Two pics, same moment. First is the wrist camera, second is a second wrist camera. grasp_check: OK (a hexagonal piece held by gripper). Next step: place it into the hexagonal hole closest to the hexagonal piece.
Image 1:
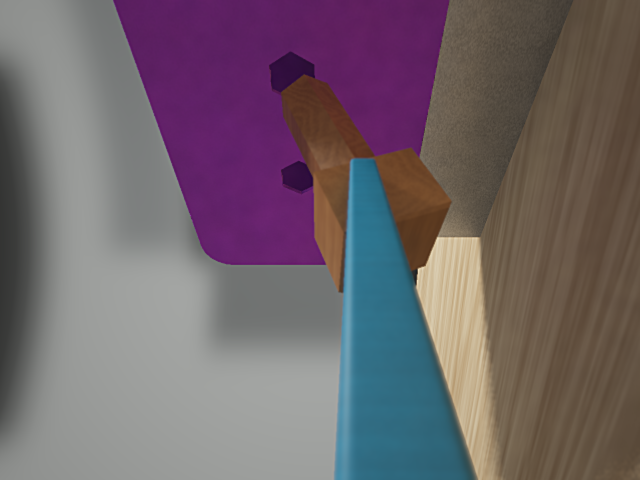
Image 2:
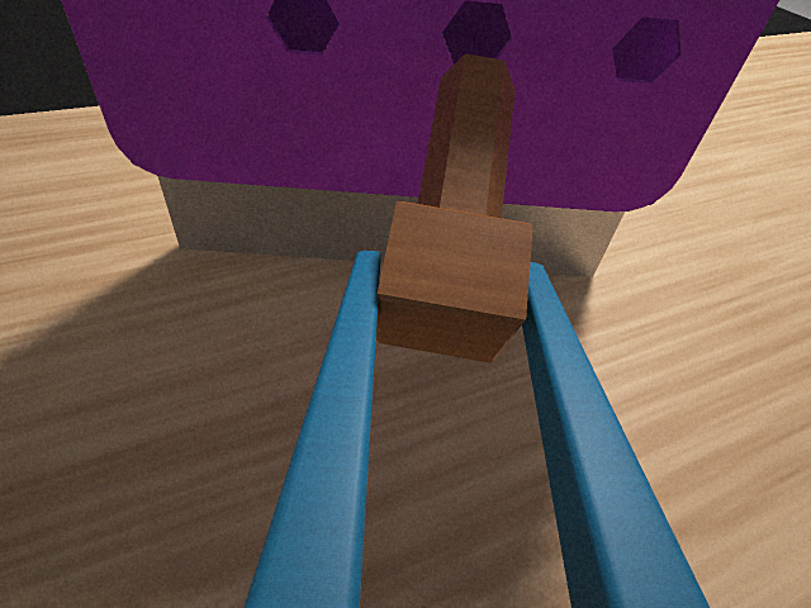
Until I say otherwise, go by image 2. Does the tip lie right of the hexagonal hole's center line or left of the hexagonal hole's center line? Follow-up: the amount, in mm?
Left, 2.6 mm
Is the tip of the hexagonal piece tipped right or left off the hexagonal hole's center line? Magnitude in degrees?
Right, 15°
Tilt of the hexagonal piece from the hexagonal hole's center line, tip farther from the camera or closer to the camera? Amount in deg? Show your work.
Tip at (478, 80)
50 mm back along its center line: (457, 221)
If it were straight, that would be at (498, 173)
The difference has a component of 44.8 px farther from the camera
At about 3.32 px/mm, that's 44.8 / 3.32 = 13.5 mm
Its back end leans asin(13.5 / 50) = 16° that way, so its tip points closer to the camera
Answer: Closer, 16°
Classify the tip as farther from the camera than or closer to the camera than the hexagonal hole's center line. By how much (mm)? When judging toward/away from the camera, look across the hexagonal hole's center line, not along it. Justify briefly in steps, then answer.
Image 2: tip at (478, 80), hexagonal hole at (477, 36)
Image 1: tip at (304, 98), hexagonal hole at (292, 78)
Let g be the gap along the axis, d the offset away from image 2's camera, and s the offset to the right in image 2
s ≈ -2.6 mm
In image 2 it looks 11.5 mm out along the axis: 0.35 g + 0.94 d + 0.02 s = 11.5
In image 1 it looks 6.8 mm out along the axis: 0.41 g - 0.54 d - 0.73 s = 6.8
Solving: g = 18.9 mm, d = 5.3 mm
Answer: Farther, 5.3 mm
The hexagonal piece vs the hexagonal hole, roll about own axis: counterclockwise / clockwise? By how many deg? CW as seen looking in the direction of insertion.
0°
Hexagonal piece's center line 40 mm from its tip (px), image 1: (339, 161)
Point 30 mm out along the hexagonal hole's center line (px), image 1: (287, 111)
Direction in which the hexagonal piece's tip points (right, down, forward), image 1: [-0.34, -0.76, 0.56]
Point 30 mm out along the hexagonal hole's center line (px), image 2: (487, 76)
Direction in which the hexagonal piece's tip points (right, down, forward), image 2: [0.17, -0.90, 0.39]
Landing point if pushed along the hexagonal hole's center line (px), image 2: (473, 55)
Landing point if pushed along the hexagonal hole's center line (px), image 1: (305, 78)
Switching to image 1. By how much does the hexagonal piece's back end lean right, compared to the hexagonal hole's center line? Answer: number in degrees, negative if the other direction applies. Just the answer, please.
+22
